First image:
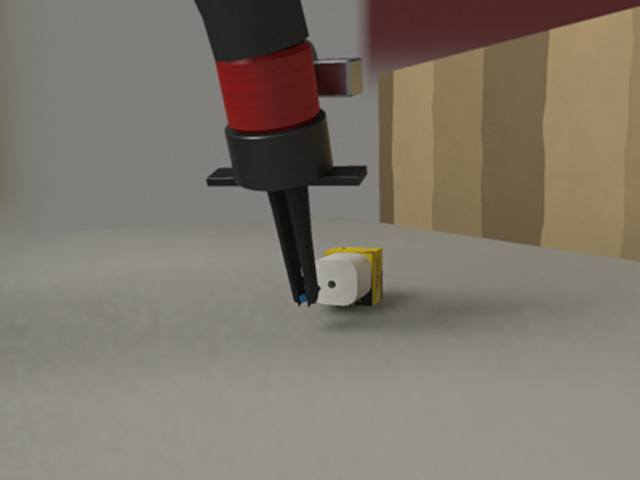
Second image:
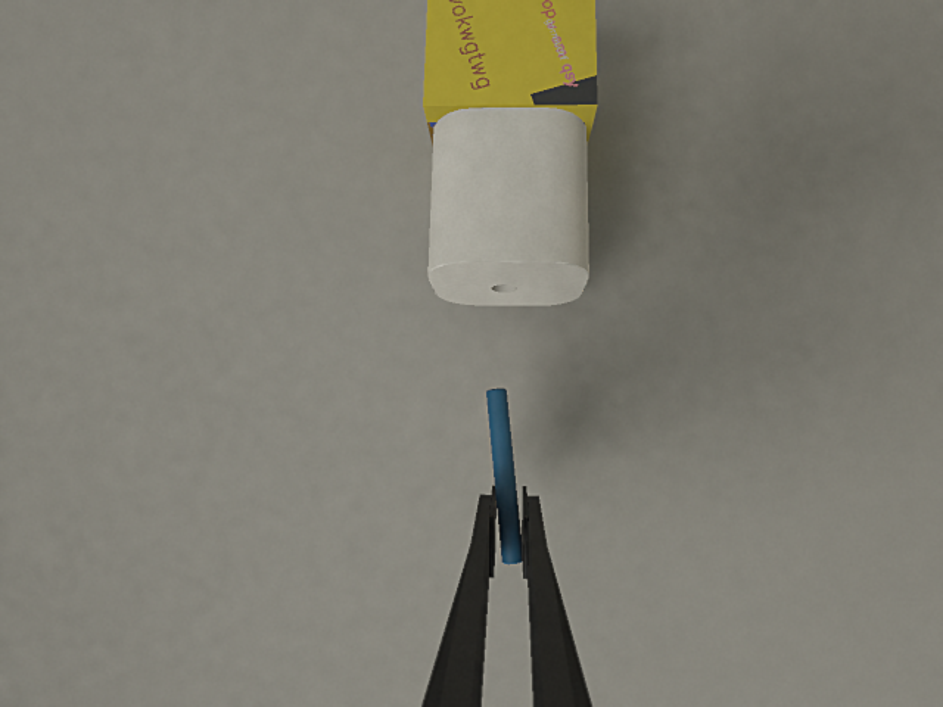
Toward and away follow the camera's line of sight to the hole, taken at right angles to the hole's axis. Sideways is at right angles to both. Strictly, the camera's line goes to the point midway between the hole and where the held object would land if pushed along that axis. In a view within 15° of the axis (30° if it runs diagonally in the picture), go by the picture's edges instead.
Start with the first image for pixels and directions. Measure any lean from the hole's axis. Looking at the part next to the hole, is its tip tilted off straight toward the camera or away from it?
Its tip is tilted off away from the camera.
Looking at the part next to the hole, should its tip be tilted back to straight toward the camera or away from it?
Its tip should be tilted back toward the camera.
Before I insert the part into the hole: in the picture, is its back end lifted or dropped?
Dropped
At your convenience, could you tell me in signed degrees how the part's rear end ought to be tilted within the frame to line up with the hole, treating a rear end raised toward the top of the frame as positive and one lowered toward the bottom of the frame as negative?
+3°
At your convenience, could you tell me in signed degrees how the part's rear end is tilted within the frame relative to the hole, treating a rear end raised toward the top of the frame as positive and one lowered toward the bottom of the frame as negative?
-3°
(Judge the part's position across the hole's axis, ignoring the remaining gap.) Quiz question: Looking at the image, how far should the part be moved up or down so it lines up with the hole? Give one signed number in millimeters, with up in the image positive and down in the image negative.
-2 mm
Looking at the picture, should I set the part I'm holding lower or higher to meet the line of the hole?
lower
